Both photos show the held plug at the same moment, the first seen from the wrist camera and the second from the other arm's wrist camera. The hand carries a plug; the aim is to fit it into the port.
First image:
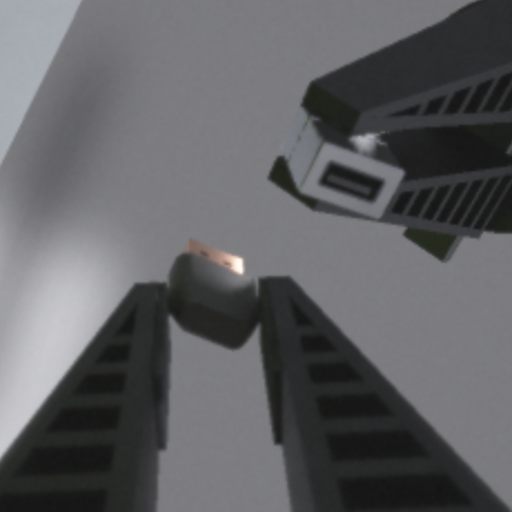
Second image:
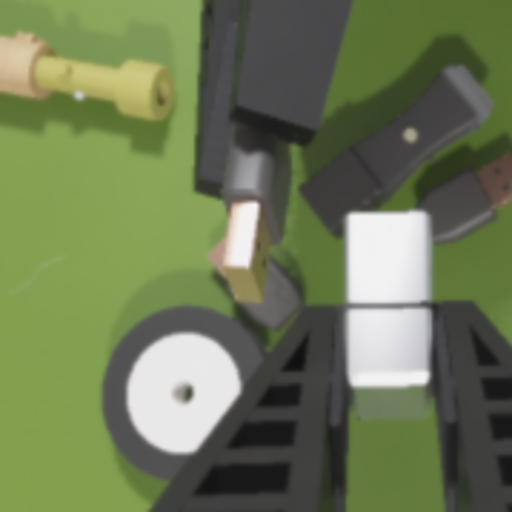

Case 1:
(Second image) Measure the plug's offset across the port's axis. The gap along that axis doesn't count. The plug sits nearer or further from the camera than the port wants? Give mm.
Further, 23 mm.
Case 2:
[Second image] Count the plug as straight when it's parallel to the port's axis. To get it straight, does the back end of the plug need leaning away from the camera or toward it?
Toward the camera
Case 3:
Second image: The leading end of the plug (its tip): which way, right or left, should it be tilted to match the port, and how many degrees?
Right, 6°
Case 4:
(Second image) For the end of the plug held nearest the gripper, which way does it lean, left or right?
right
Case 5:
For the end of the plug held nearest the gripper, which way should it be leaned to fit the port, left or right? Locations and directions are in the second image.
left
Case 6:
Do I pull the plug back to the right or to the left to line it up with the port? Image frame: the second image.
right
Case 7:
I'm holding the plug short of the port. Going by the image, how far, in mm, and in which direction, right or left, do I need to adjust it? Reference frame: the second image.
22 mm, right
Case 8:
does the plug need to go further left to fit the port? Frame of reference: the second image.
no
